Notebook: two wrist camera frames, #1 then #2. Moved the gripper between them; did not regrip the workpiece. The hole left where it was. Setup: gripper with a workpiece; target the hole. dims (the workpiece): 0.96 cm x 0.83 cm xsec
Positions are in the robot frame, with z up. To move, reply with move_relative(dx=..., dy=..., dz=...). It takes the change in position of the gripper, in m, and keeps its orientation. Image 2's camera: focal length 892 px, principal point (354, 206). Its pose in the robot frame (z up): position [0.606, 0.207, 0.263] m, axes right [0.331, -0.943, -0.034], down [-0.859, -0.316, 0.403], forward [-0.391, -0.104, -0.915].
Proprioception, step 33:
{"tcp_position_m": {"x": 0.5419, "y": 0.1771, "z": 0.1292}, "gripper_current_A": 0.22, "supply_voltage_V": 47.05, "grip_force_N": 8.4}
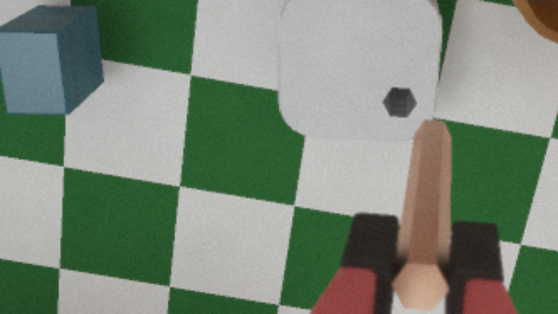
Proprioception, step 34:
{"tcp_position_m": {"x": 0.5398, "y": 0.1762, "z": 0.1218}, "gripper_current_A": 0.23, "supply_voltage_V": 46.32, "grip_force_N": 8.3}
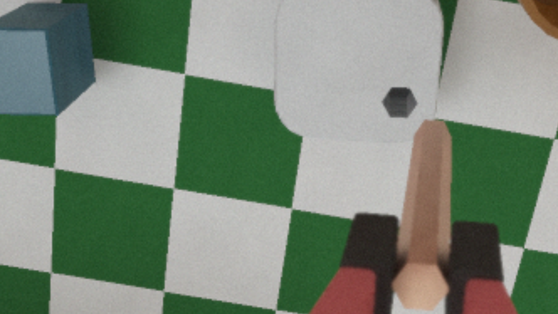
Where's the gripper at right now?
{"x": 0.5398, "y": 0.1762, "z": 0.1218}
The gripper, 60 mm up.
move_relative(dx=0.0000, dy=0.0000, dz=0.0600)
